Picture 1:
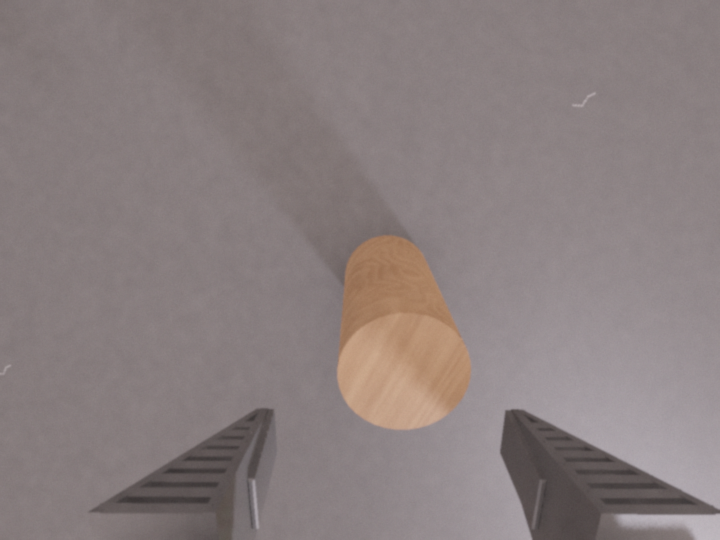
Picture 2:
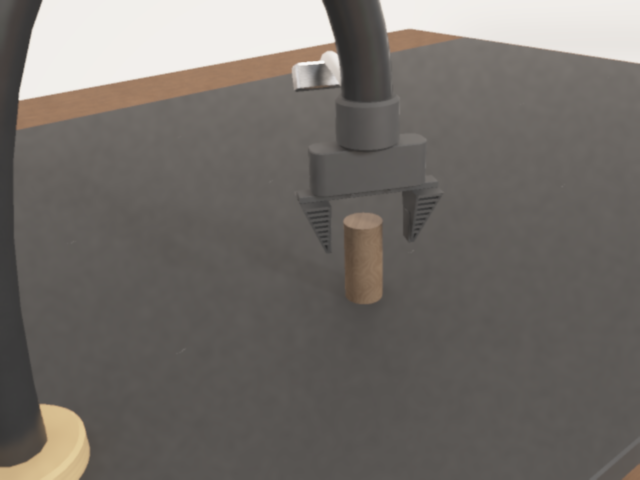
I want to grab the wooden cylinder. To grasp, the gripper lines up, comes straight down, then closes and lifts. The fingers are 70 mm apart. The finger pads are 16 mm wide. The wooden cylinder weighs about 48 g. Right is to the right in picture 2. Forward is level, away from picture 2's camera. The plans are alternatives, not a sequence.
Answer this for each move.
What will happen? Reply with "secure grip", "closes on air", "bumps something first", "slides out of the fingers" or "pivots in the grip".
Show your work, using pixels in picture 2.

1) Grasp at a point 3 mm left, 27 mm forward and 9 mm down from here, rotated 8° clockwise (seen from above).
Open fingertips: (325, 241) and (399, 236)
Their height above the table: 61 mm
Way in: clear.
The fingers overlap it by 19 mm from their tips.
Width at the pads: 35 mm
Once gripped, the pads press on it head-on.
Weight: about 48 g
Center of mass: (363, 258), 0 mm horizontally from the middle of where it's gripped
The pads can hold that.
Answer: secure grip

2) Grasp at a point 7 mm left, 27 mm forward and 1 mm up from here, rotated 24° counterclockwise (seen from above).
Open fingertips: (329, 240) and (387, 219)
Their height above the table: 70 mm
Way in: clear.
The fingers overlap it by 9 mm from their tips.
Width at the pads: 35 mm
Once gripped, the pads press on it head-on.
Weight: about 48 g
Center of mass: (363, 258), 3 mm horizontally from the middle of where it's gripped
The pads can hold that.
Answer: secure grip

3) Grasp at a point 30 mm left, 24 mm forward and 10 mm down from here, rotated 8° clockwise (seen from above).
Open fingertips: (297, 245) and (371, 240)
Their height above the table: 59 mm
Way in: a finger hits the wooden cylinder at (372, 217).
Answer: bumps something first
